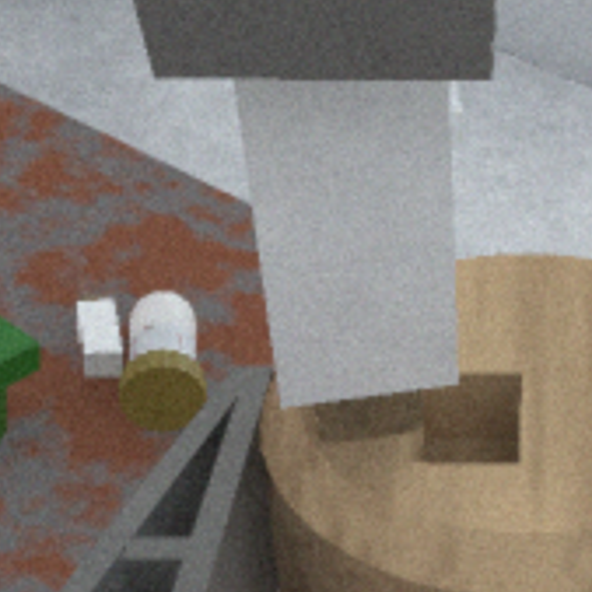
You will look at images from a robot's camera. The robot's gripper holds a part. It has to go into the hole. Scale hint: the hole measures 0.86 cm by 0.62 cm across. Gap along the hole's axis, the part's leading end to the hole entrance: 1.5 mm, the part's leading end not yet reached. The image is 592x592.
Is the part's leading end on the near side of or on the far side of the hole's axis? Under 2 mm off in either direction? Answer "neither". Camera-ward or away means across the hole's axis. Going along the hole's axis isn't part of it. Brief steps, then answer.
Leading end at (363, 393), hole at (468, 416)
Gap along the axis ≈ 1.5 mm
Pushed straight in, it lands at (365, 413)
Its miss has a component of 7.6 px to the far side
Scale that way ≈ 10.52 px/mm
Offset = 7.6 / 10.52 = 0.7 mm
Answer: neither
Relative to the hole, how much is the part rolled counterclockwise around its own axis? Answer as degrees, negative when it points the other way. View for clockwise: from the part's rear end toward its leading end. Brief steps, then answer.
Across its leading end, its midline runs from (319, 399) to (408, 387)
Matched to the hole, that would run from (319, 393) to (408, 394)
So it's rolled about 12° counterclockwise
Answer: 12
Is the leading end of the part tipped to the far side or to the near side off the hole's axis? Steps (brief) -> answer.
If it were straight, the part would be seen about 53° from end-on
It's seen about 47° from end-on
Its rear end leans 53 - 47 = 6° to the near side, so its leading end points to the far side
Answer: far side
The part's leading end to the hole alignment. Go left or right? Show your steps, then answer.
Leading end at (363, 393), hole at (468, 416)
Gap along the axis ≈ 1.5 mm
Pushed straight in, it lands at (365, 413)
Its miss has a component of 102.9 px left
Scale that way ≈ 16.98 px/mm
Offset = 102.9 / 16.98 = 6.1 mm
Answer: right
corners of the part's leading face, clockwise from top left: (312, 358), (399, 347), (417, 431), (325, 444)
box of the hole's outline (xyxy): [410, 372, 521, 464]
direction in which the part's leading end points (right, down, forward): [0.00, 0.74, 0.67]
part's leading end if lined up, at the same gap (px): (467, 396)
